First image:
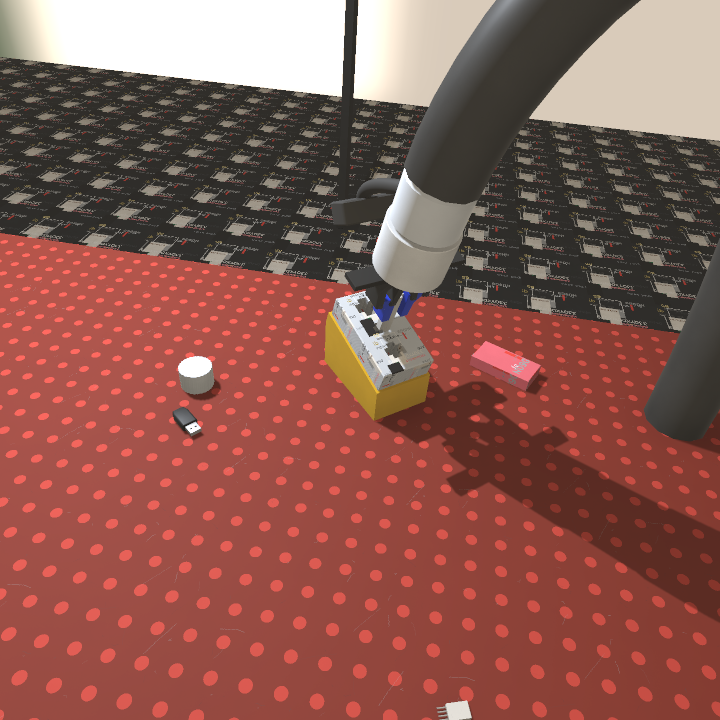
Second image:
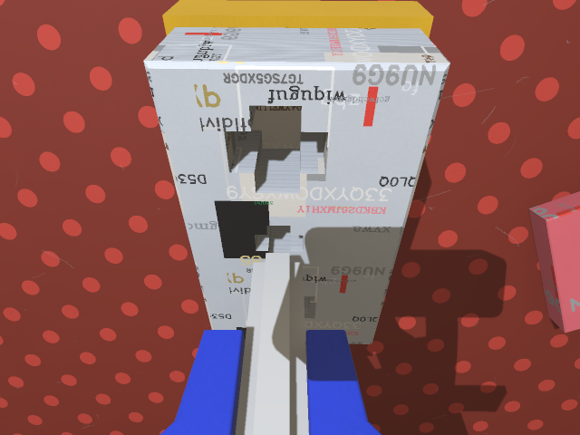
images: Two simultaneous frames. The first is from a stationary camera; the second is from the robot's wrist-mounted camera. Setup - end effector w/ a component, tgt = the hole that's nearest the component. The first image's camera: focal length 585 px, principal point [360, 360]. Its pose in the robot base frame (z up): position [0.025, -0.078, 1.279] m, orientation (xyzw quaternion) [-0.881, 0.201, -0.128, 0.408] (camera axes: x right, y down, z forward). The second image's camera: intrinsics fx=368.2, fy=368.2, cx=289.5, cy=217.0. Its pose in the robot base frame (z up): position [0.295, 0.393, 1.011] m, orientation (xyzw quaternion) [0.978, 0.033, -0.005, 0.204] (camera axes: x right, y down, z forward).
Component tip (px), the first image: [383, 326]
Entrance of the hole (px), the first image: [379, 327]
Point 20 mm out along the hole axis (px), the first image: [384, 315]
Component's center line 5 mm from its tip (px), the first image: [384, 323]
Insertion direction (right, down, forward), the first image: [-0.21, 0.56, 0.80]
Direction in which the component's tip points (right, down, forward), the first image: [-0.22, 0.59, 0.78]
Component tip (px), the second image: [278, 270]
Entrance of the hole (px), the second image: [279, 243]
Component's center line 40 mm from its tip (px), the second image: [273, 420]
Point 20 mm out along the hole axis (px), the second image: [275, 300]
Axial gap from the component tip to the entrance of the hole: 7 mm
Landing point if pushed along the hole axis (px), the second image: [279, 252]
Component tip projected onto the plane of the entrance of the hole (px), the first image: [381, 330]

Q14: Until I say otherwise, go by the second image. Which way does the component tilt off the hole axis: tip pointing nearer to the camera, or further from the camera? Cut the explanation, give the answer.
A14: Further

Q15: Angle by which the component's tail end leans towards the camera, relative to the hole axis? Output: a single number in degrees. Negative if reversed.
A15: 2

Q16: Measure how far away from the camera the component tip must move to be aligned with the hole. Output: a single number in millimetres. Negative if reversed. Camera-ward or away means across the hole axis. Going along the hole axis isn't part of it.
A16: -4

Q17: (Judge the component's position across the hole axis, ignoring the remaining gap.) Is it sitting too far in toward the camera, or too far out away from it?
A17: Too far out away from it

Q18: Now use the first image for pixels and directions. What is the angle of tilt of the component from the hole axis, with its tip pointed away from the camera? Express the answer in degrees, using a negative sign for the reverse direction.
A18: -2
